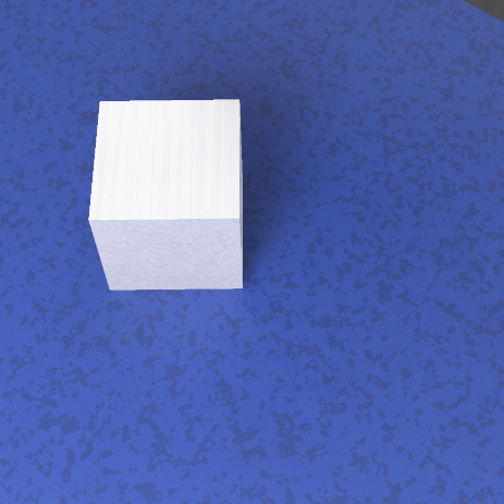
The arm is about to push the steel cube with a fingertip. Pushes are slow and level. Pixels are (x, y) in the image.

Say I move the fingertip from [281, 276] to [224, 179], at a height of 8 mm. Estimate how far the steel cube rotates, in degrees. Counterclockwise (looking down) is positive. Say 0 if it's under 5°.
18
